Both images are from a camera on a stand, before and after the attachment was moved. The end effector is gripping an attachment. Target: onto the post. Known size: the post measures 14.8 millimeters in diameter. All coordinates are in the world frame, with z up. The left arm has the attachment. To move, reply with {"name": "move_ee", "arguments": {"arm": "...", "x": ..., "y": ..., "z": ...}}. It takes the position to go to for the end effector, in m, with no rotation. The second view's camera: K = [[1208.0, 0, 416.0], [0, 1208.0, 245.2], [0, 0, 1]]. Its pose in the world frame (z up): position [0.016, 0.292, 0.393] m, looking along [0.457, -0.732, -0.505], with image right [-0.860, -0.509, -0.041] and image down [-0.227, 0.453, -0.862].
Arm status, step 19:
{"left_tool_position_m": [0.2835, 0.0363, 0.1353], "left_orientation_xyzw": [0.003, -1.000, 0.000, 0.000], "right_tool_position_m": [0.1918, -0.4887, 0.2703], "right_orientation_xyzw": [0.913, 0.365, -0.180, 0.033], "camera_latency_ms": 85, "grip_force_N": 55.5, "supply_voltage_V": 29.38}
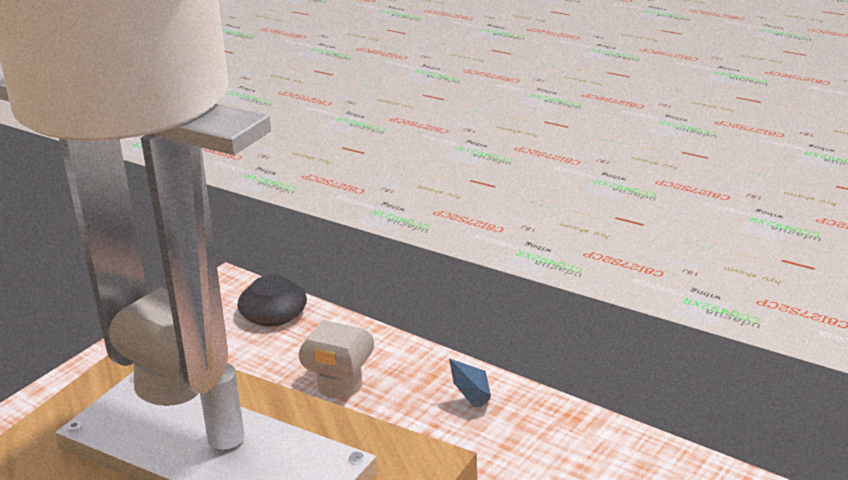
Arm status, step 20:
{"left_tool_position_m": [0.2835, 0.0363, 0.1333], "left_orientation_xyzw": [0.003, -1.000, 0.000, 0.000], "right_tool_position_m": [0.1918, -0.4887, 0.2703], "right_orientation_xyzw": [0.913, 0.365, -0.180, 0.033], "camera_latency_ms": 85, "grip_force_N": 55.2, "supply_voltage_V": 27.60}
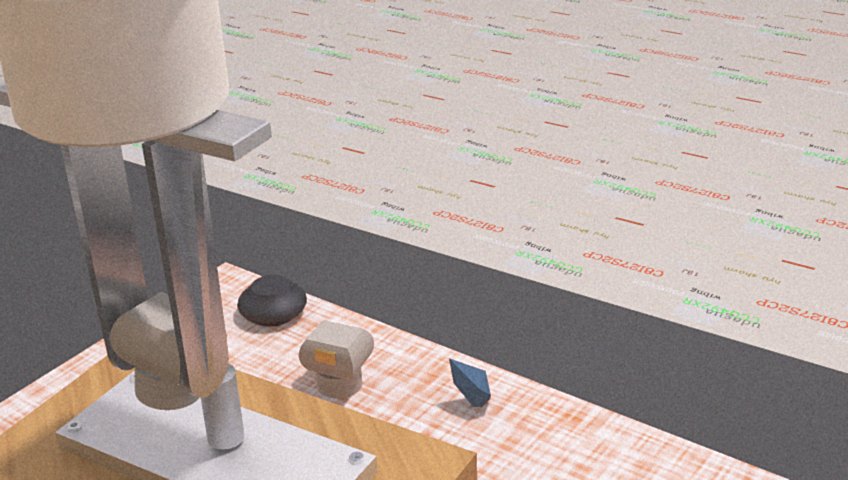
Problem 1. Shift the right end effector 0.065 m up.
{"name": "move_ee", "arguments": {"arm": "right", "x": 0.1918, "y": -0.4887, "z": 0.3353}}
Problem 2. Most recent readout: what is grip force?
55.2 N
